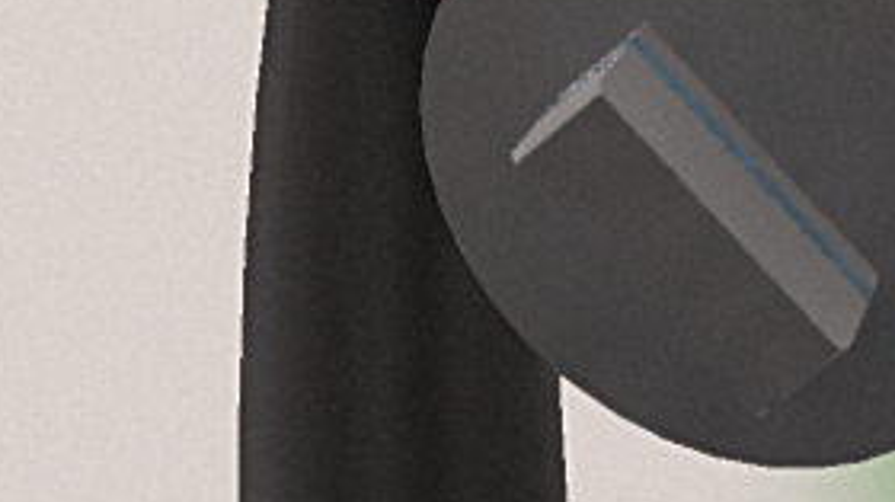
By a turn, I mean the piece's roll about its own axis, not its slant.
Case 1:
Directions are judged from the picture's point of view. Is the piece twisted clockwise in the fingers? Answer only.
yes
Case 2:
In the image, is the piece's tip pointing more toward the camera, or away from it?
toward
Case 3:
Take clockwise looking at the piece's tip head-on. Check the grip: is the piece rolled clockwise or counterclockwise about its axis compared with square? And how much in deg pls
clockwise, 6°
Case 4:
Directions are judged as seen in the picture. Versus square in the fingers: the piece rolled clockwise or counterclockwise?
clockwise
